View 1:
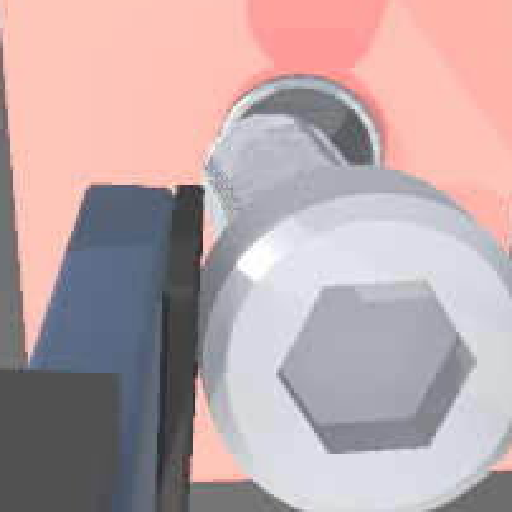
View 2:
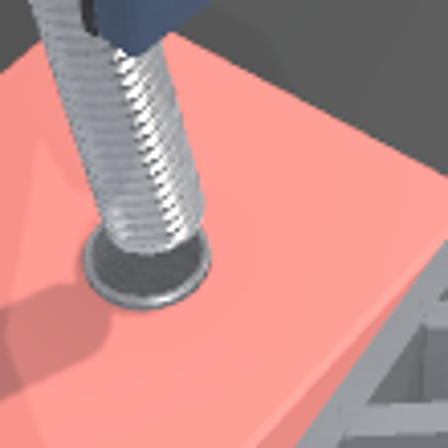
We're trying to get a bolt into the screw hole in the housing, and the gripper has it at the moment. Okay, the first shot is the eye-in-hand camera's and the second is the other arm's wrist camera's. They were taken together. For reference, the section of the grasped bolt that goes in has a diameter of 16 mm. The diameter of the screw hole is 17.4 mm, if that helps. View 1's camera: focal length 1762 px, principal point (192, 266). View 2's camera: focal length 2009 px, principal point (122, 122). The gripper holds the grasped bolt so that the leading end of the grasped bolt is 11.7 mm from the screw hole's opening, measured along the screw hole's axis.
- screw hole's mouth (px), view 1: (299, 160)
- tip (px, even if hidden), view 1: (270, 182)
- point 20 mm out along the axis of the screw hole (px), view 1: (305, 206)
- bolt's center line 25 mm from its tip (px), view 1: (298, 230)
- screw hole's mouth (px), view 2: (146, 251)
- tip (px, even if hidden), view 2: (154, 215)
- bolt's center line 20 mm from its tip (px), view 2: (127, 124)
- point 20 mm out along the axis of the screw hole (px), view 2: (134, 165)
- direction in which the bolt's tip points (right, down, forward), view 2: [0.21, 0.68, 0.70]
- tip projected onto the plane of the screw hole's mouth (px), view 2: (161, 265)
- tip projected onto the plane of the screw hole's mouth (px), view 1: (268, 157)
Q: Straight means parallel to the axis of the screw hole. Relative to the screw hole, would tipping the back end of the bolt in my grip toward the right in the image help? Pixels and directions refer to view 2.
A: Yes
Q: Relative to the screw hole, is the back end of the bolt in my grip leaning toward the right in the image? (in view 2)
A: No
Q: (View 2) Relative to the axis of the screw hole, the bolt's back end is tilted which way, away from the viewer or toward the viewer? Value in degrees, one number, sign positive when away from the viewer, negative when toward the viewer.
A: +1
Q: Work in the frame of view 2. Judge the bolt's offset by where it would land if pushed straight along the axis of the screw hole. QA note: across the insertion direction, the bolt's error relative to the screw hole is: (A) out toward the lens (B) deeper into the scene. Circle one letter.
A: A
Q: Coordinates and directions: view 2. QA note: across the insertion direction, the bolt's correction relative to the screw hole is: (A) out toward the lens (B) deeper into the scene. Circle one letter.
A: B
